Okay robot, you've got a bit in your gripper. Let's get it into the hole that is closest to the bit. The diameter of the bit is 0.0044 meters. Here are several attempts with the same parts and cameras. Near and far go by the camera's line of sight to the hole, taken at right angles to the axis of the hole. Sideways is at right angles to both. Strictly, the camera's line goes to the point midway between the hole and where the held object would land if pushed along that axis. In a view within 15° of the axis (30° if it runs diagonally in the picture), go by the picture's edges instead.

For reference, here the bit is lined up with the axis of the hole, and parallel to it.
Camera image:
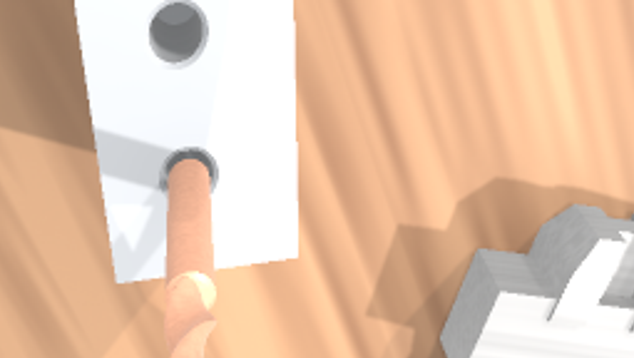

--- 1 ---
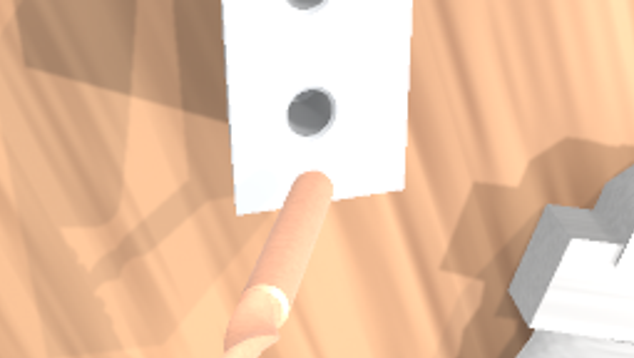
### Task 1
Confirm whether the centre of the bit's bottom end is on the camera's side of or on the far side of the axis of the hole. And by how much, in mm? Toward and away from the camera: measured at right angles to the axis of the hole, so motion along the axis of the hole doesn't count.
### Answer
Far side, 0.2 mm
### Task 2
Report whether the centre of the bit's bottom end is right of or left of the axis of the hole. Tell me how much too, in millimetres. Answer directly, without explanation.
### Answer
Left, 1.8 mm
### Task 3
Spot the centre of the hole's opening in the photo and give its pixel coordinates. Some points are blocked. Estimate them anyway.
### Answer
(309, 114)

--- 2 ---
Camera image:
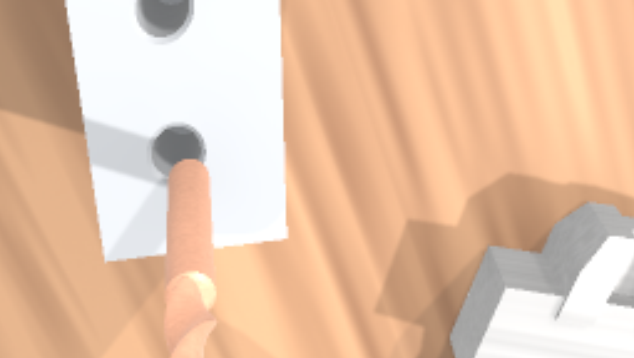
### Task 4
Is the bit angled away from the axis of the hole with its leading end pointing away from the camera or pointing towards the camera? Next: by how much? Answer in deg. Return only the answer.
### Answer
Towards, 1°
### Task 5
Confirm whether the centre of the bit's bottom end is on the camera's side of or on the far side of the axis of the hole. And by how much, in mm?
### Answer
Far side, 1.7 mm
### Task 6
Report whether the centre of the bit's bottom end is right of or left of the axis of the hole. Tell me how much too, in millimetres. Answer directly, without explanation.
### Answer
Right, 1.8 mm
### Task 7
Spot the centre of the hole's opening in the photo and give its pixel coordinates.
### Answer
(175, 154)

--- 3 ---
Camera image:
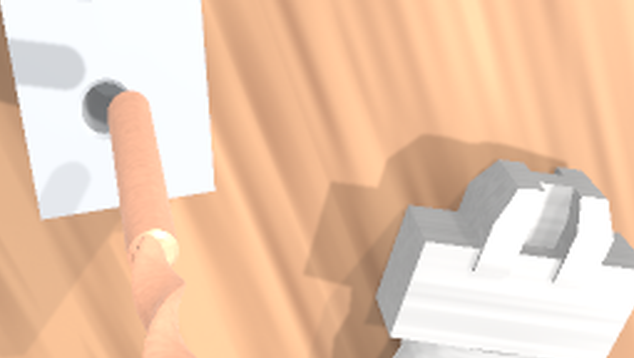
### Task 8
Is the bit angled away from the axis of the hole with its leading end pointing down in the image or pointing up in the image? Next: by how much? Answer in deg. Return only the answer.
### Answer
Up, 8°
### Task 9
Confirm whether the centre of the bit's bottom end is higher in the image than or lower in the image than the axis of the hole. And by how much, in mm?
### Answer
Higher, 2.4 mm
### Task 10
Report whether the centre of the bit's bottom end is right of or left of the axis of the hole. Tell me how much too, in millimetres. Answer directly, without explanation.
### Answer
Right, 2.8 mm
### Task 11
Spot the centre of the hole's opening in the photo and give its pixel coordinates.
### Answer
(104, 109)

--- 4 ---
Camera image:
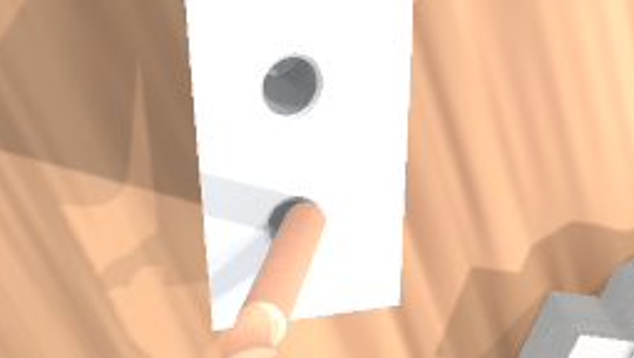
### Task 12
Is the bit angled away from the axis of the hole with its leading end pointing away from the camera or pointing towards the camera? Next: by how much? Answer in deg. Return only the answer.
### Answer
Away, 7°
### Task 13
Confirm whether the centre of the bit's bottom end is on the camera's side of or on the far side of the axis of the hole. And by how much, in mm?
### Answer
Camera's side, 0.3 mm
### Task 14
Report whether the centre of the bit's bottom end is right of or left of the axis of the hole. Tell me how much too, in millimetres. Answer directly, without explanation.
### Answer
Right, 1.2 mm
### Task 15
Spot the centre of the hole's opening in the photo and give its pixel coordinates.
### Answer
(293, 226)

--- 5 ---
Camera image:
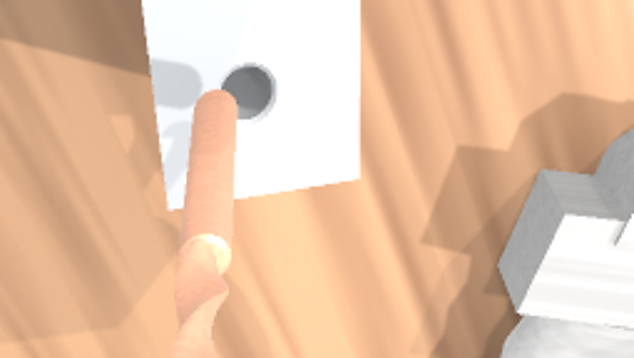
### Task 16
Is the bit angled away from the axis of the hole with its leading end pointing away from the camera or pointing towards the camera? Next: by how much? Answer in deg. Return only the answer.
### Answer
Towards, 4°
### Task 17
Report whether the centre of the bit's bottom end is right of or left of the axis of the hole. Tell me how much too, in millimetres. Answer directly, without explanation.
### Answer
Left, 3.1 mm
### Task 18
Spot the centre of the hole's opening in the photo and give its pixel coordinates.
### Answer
(245, 95)
